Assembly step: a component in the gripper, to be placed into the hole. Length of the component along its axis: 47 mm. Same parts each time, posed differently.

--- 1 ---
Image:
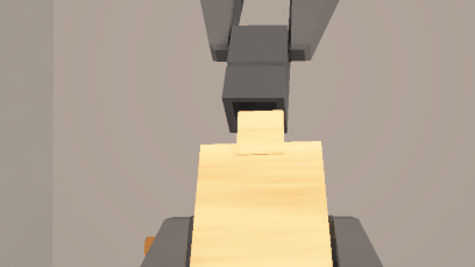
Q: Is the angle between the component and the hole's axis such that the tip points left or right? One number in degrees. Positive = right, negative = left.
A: -4

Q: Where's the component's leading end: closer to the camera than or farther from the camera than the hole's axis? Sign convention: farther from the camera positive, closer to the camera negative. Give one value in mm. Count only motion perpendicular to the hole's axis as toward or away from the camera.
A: -2.0

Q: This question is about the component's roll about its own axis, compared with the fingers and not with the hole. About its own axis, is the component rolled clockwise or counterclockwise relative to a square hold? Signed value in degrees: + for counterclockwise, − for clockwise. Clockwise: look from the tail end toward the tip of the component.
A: 3
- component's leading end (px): (261, 123)
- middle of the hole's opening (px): (255, 116)

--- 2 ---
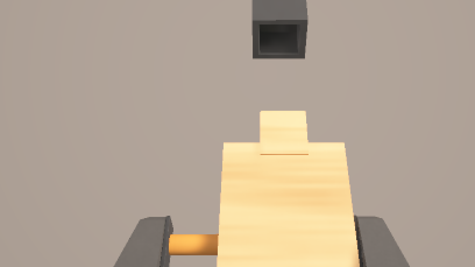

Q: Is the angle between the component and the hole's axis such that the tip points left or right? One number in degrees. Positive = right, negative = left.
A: 0

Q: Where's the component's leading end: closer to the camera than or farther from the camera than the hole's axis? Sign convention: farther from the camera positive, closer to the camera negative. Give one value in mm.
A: 0.0

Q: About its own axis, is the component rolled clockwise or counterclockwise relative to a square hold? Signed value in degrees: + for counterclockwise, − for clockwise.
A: 0
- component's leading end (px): (282, 123)
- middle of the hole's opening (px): (279, 40)

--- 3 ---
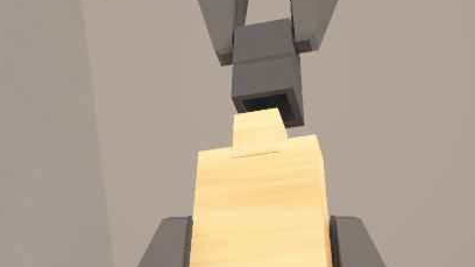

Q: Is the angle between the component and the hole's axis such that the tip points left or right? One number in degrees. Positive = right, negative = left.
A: 0

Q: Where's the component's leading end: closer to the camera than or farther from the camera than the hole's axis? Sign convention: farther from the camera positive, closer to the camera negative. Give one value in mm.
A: 0.9

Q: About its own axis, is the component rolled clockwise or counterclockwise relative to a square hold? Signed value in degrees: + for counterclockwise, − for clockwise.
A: 14
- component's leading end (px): (261, 123)
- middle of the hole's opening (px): (268, 112)
